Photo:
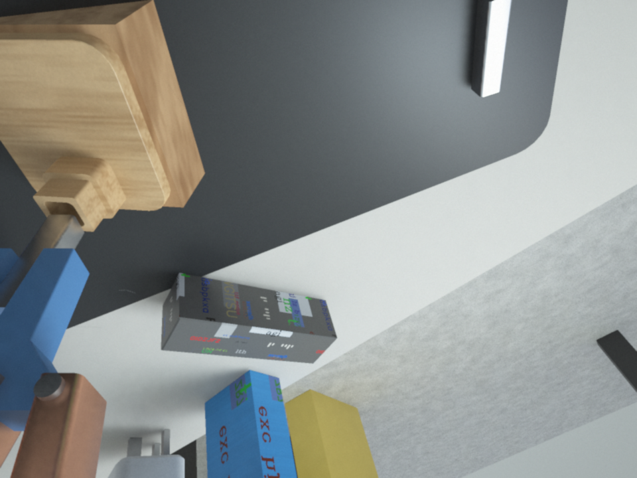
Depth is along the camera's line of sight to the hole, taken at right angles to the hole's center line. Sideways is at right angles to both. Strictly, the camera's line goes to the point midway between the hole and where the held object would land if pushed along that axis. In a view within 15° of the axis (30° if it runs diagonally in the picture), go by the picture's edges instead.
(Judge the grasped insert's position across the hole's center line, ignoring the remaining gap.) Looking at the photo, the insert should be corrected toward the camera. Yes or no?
Yes
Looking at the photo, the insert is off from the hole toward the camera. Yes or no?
No
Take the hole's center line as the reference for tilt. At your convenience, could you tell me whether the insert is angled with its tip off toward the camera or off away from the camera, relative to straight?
Away
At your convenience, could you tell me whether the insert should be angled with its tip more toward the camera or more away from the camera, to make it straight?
Toward
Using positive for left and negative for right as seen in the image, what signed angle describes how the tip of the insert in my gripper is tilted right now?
5°
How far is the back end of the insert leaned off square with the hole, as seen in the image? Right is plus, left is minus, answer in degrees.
5°
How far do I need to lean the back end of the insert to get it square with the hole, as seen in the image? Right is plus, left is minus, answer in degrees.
-5°
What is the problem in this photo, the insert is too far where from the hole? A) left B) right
B
